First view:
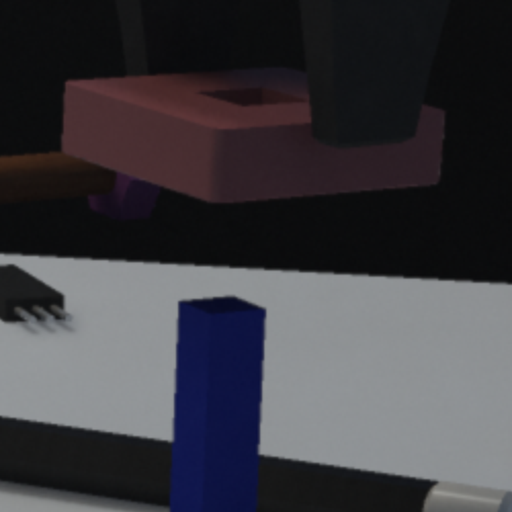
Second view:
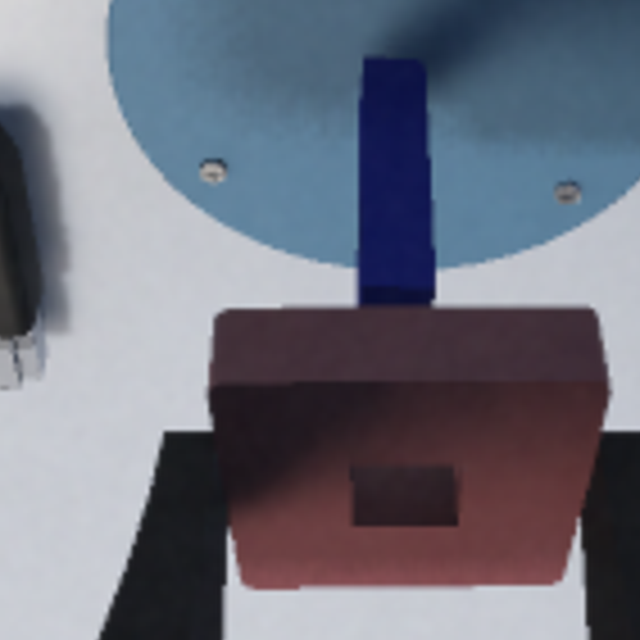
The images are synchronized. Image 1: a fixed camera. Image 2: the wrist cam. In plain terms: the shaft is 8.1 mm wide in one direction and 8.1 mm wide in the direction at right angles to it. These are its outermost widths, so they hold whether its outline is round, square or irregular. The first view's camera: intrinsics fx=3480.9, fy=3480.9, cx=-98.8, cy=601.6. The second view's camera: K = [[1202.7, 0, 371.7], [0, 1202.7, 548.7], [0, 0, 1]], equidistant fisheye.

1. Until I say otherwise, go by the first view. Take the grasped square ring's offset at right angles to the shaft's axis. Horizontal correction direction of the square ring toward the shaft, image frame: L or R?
L

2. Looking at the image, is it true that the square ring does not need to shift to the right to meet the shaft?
Yes

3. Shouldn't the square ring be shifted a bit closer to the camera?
Yes

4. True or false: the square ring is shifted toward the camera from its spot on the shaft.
False

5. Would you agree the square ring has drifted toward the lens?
No
